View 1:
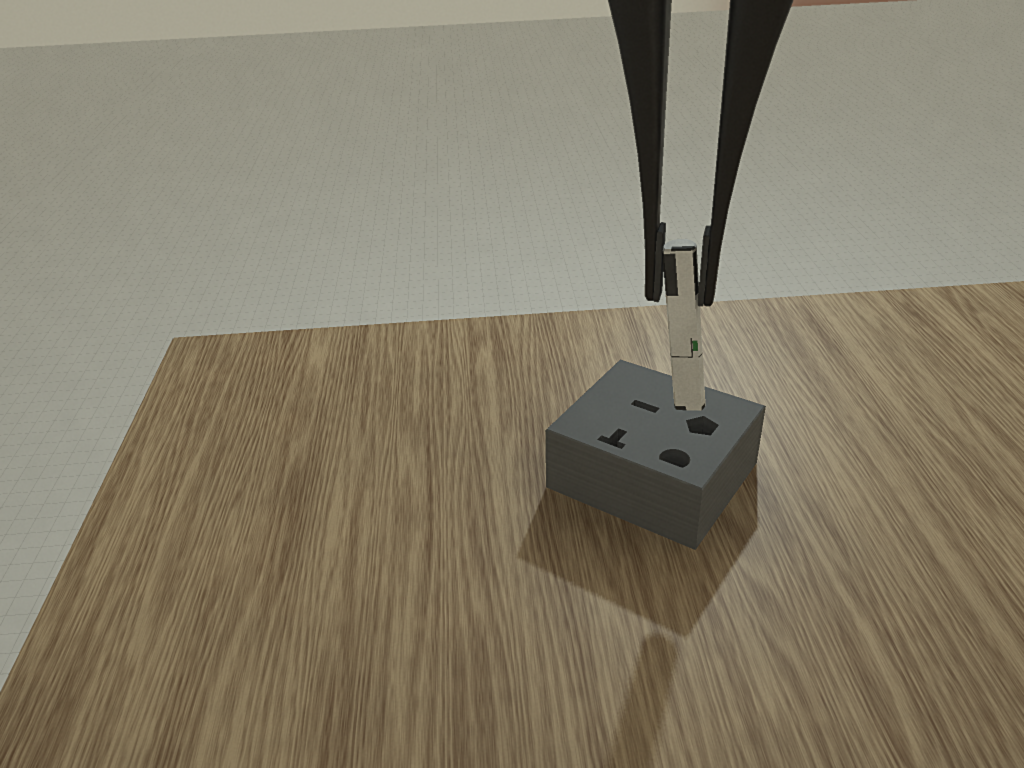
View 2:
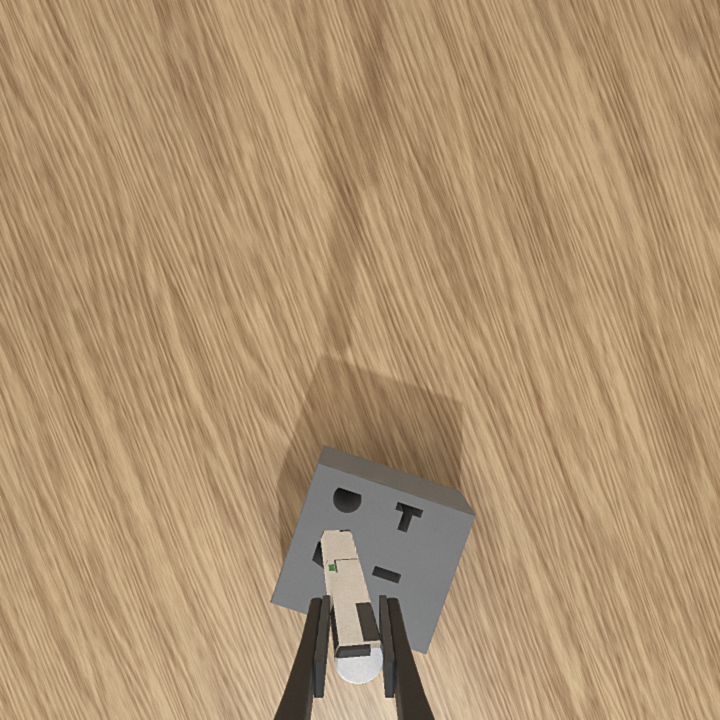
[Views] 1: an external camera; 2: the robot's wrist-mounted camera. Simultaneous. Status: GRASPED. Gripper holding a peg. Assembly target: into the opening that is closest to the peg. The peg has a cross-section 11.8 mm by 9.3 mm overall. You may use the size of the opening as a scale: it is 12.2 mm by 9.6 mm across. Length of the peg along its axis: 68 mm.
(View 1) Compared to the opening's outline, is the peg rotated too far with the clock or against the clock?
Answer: against

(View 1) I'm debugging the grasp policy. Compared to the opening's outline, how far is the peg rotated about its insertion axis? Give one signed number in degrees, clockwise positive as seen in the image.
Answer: -18.5°

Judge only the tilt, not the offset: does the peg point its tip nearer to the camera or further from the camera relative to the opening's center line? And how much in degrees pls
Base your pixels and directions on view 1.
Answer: nearer, 0.2°

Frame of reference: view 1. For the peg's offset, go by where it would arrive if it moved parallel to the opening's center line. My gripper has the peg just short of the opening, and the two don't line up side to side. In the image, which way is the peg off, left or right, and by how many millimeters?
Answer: Right, 3.9 mm

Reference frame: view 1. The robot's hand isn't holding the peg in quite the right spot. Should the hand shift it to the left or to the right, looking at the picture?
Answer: It should shift it to the left.

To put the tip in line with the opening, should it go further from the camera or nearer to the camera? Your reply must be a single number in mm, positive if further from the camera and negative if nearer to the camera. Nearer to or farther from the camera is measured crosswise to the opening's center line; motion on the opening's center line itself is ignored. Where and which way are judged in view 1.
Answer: -7.9

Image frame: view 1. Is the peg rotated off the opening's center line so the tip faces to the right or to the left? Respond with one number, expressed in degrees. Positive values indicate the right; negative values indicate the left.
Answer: +7.7
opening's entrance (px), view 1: (674, 458)
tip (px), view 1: (689, 406)
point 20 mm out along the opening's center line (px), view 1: (678, 417)
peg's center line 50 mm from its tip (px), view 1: (682, 291)
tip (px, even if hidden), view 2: (336, 538)
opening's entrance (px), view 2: (347, 498)
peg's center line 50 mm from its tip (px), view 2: (351, 615)
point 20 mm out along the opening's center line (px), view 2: (345, 516)
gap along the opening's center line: 20.2 mm
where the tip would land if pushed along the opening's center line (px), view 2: (339, 517)
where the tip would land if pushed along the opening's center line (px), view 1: (685, 447)
